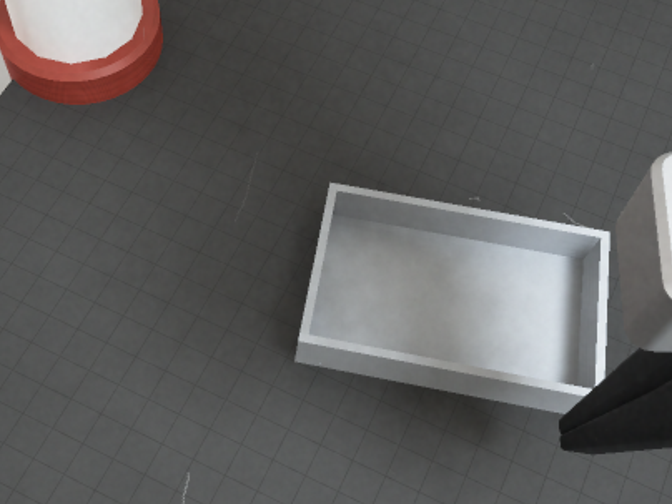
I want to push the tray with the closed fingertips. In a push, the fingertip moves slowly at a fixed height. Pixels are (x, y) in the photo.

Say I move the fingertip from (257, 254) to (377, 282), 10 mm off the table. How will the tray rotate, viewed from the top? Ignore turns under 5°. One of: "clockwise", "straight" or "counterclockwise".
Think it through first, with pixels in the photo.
In the photo, it goes mostly right.
The center of mass is at (450, 300).
The push's line passes through the center of mass.
Pushing right, through the center of mass, slides it with almost no turn.
Answer: straight
